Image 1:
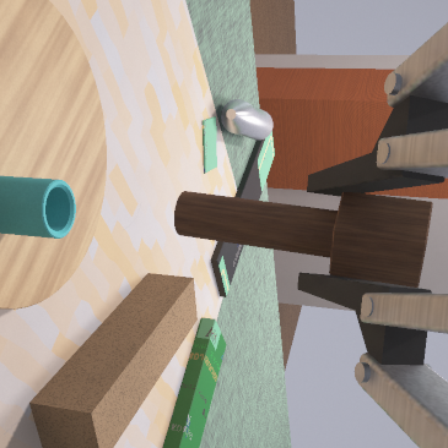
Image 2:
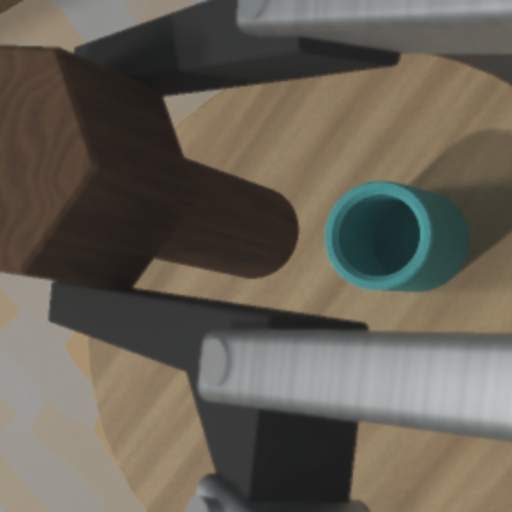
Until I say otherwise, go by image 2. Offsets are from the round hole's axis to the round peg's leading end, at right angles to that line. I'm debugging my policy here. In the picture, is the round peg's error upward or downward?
Downward
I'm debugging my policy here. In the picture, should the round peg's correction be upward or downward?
Upward
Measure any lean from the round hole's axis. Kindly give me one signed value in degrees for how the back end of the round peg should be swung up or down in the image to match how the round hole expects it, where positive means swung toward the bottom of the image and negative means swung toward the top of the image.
+3°
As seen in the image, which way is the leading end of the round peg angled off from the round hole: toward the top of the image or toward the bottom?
bottom
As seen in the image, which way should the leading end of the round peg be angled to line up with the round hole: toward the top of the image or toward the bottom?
top
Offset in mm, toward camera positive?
-5 mm
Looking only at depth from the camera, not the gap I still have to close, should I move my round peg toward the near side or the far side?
Toward the near side.
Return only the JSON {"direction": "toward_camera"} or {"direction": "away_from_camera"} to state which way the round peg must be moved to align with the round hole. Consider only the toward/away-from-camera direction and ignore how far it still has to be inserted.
{"direction": "toward_camera"}
